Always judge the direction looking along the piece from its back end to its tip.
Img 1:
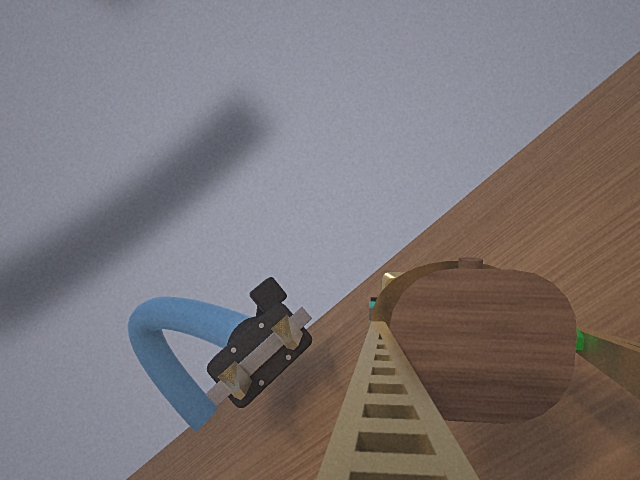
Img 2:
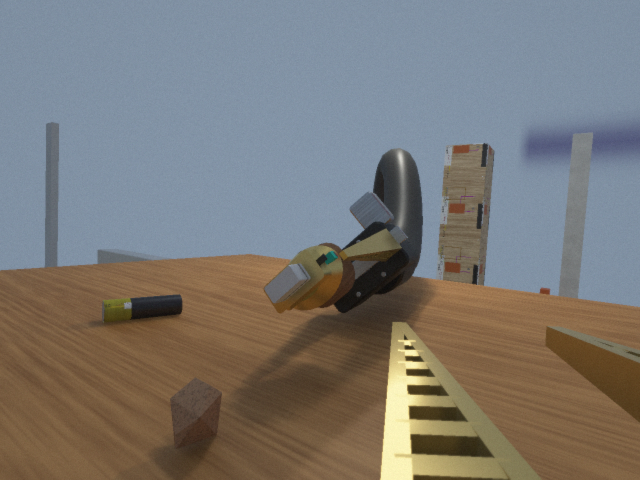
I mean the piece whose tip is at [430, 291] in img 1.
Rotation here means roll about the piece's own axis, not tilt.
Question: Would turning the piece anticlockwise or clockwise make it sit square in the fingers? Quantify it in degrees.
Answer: 0 degrees
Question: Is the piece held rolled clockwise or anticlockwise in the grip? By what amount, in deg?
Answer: 0 degrees
